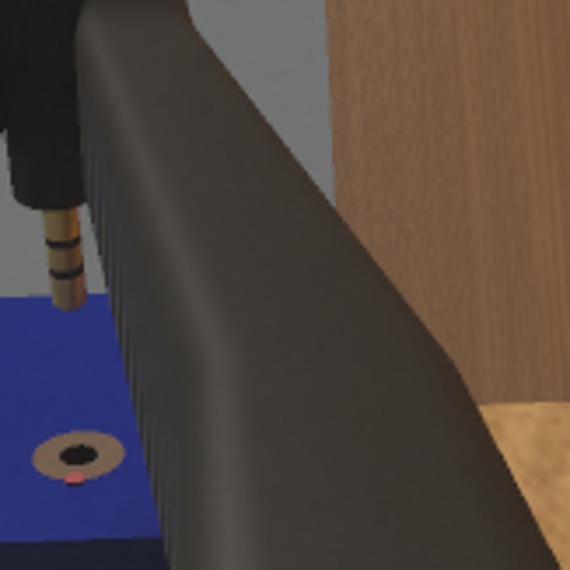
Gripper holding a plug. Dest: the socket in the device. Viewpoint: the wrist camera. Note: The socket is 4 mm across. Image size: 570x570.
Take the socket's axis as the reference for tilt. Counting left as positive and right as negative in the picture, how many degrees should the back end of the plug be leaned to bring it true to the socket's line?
-2°
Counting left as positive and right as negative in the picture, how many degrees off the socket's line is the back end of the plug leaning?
2°
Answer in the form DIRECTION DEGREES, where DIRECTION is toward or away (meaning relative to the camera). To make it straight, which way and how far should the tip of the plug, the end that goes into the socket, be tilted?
toward 11
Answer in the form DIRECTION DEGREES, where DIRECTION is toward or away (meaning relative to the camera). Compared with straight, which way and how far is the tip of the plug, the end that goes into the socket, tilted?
away 11
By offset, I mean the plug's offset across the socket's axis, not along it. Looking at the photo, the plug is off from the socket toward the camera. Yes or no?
No
